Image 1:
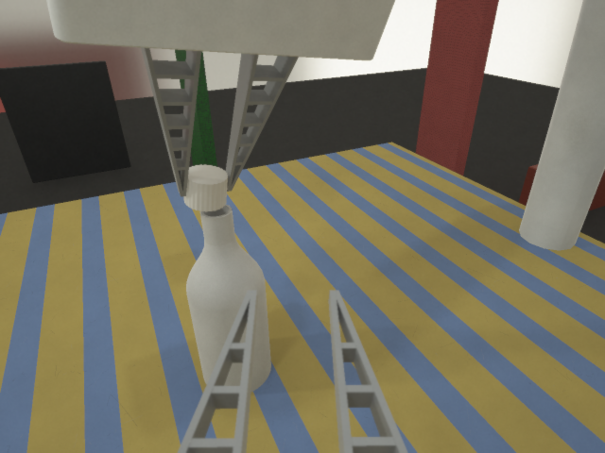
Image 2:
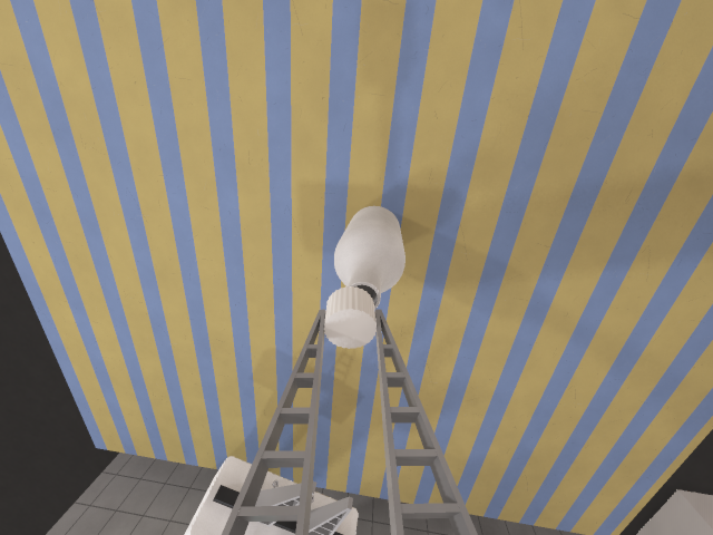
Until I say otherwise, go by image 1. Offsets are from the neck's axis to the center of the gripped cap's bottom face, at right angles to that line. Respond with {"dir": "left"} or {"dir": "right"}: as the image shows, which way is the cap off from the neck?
{"dir": "left"}

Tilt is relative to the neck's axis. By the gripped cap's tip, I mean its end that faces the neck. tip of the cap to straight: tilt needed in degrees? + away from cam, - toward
-5°

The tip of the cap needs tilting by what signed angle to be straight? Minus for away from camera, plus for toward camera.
+5°

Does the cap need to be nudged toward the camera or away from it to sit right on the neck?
Away from it

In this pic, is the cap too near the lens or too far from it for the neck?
Too near

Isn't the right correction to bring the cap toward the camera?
No

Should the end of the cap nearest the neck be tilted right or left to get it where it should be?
right

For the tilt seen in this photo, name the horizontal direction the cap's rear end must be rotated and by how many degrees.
Left, 9°
